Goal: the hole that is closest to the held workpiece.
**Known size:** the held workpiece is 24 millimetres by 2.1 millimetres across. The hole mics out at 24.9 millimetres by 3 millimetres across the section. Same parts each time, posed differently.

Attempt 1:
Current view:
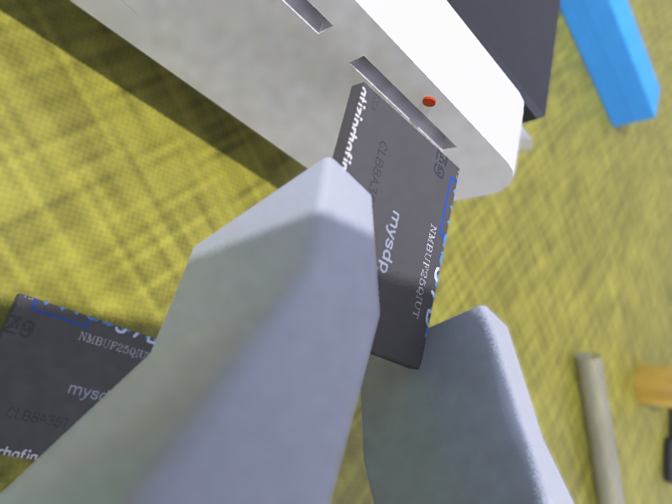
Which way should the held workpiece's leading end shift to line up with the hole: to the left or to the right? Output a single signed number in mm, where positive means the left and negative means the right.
1.3
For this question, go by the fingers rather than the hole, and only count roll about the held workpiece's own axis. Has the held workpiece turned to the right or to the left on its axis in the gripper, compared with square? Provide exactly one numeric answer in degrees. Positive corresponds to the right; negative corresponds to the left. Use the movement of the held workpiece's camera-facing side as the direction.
3
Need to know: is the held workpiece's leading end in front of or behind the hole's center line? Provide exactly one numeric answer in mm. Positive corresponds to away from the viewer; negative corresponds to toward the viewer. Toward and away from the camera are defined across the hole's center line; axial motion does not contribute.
-6.2
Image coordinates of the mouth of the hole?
(407, 108)
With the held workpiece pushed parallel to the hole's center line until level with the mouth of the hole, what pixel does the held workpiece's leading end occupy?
(421, 85)
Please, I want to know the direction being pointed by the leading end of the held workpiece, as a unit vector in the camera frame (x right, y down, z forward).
[0.24, -0.93, 0.27]

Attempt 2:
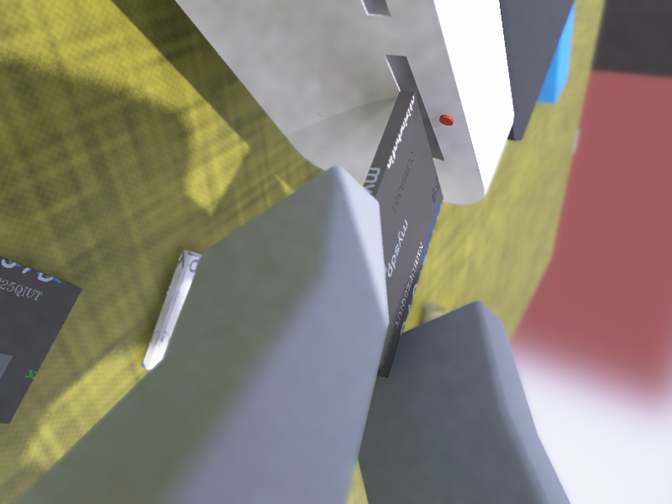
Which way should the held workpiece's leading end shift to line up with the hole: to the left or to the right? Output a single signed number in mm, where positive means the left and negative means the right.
2.8
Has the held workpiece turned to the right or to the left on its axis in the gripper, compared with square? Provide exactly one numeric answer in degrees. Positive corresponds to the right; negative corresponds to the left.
23
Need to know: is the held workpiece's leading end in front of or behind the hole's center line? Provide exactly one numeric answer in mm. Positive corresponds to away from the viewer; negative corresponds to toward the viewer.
5.2
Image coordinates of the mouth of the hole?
(418, 114)
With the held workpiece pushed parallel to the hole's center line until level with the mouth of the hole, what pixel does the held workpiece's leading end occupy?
(429, 137)
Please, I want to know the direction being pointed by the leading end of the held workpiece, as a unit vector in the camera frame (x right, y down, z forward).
[0.33, -0.85, 0.41]

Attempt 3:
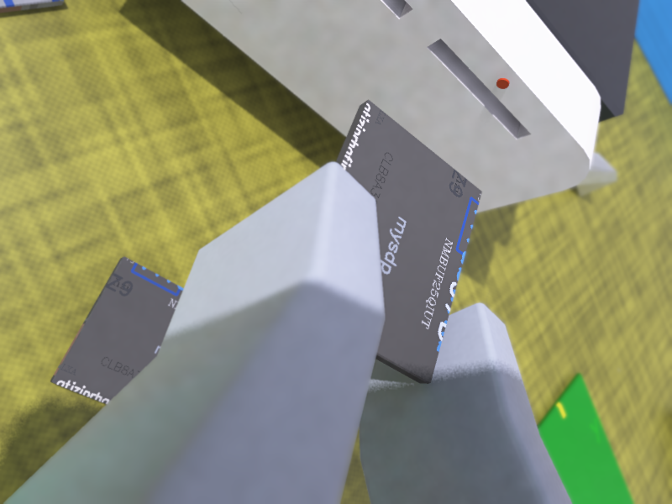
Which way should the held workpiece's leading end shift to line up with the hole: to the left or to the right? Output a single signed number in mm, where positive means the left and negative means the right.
-5.9
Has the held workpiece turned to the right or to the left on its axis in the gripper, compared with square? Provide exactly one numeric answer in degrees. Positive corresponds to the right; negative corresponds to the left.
-12
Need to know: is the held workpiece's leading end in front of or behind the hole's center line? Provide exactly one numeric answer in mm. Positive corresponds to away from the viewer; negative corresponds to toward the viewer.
-4.0
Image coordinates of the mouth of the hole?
(481, 92)
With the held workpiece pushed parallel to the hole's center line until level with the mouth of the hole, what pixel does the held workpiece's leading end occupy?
(452, 66)
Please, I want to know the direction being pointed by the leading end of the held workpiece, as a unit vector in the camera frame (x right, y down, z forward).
[0.33, -0.85, 0.41]

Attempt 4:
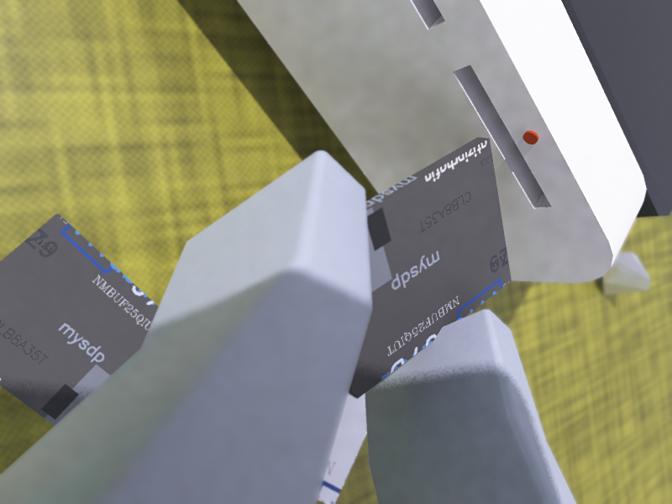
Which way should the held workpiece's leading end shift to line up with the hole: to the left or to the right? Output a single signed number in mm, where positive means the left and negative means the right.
4.7
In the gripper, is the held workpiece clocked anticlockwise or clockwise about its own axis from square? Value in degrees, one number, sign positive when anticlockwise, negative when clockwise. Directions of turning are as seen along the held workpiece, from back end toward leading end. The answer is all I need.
-2
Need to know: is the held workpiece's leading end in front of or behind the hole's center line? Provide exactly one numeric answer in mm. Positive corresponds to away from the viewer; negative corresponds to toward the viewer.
7.8
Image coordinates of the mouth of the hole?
(504, 142)
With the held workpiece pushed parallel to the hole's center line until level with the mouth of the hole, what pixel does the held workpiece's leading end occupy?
(511, 190)
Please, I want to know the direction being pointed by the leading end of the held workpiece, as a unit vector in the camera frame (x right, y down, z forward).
[0.79, -0.47, 0.39]

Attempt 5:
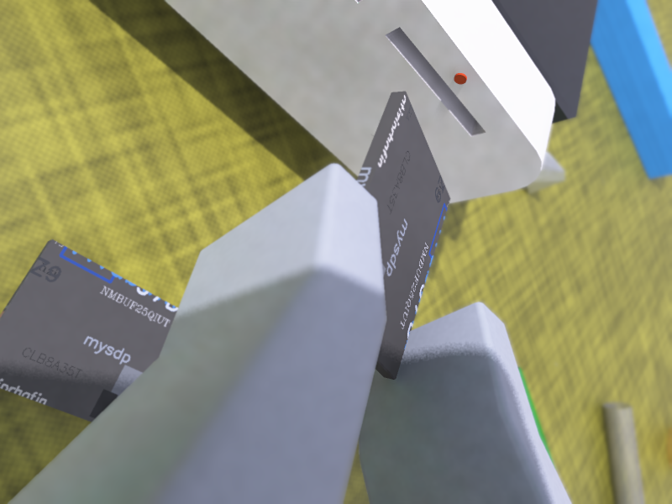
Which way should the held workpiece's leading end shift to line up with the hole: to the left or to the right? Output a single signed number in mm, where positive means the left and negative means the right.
1.1
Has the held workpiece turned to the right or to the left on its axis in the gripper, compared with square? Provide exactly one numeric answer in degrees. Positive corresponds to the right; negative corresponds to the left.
17
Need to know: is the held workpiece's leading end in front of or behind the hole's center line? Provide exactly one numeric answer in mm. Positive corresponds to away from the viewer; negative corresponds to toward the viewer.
-1.5
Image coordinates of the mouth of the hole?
(438, 86)
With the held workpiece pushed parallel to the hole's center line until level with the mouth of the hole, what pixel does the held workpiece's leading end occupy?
(447, 82)
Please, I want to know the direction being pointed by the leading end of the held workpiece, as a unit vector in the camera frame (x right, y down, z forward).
[0.34, -0.85, 0.41]
